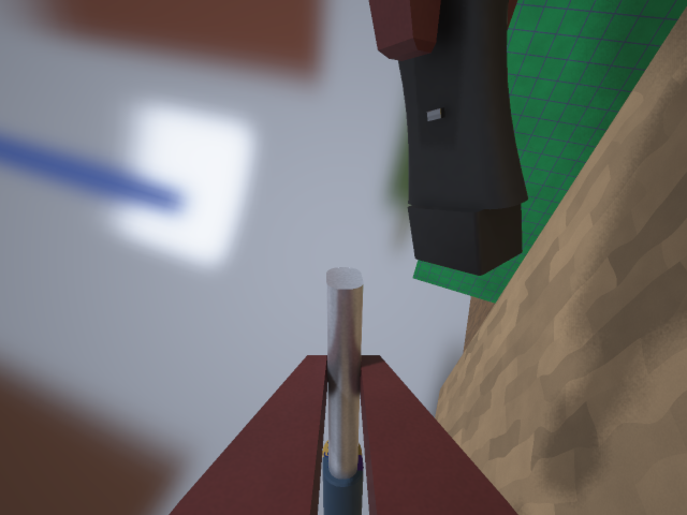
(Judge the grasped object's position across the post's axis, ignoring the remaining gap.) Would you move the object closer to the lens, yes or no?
Yes
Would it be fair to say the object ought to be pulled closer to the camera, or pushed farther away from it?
pulled
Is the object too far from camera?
Yes
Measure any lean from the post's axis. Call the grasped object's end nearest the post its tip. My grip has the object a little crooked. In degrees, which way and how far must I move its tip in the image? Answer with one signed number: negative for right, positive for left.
12°
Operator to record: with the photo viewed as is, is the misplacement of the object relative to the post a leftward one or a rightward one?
Rightward
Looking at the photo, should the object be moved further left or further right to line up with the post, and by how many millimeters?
Further left, 31.6 mm
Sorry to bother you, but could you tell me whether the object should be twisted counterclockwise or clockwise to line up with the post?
Clockwise
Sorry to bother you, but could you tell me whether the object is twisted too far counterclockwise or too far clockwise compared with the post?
Counterclockwise
